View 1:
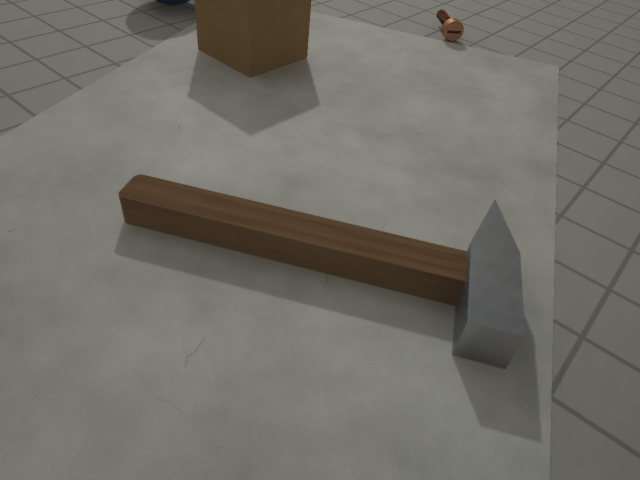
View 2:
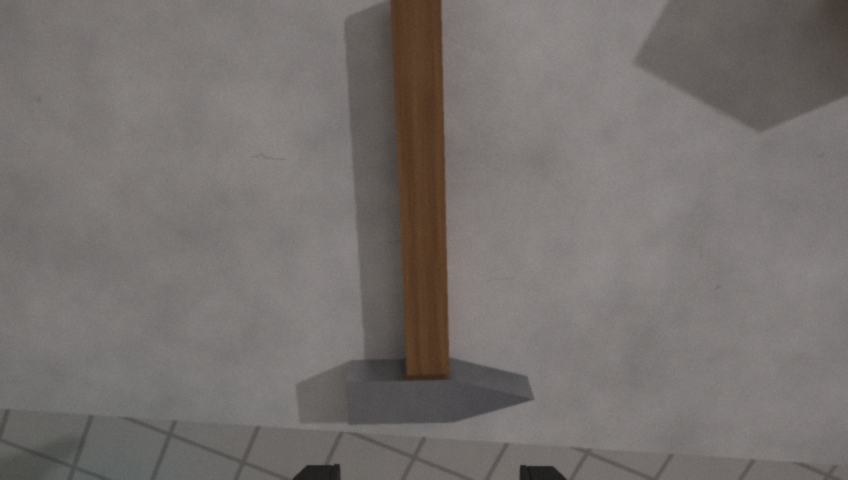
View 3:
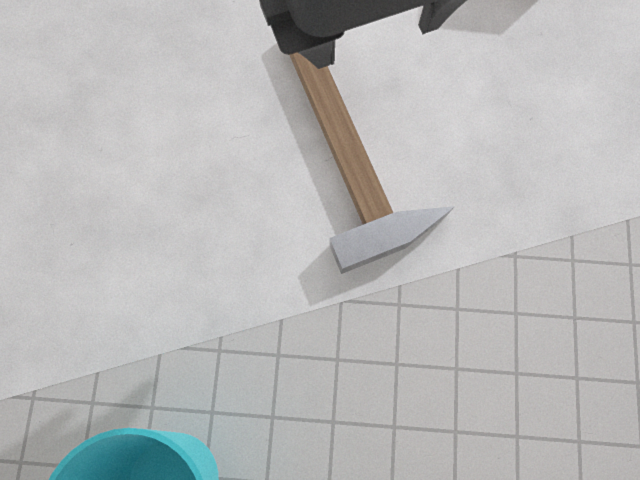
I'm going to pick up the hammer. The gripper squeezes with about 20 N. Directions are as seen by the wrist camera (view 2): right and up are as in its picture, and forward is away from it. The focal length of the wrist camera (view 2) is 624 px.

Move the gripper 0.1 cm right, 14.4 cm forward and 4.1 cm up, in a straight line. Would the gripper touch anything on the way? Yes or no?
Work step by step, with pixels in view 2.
Path of the gripper's tip: [429, 473] to [430, 271]
Height above the table: 15.5 cm to 0.5 cm
Nothing is in the way.
Answer: No

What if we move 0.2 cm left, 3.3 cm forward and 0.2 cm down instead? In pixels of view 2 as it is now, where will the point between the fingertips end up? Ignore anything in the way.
[421, 438]

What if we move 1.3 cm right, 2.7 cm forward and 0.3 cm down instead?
[474, 450]

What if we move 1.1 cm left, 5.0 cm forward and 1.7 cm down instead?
[394, 469]

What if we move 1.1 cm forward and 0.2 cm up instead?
[429, 449]

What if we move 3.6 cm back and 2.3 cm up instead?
[431, 423]
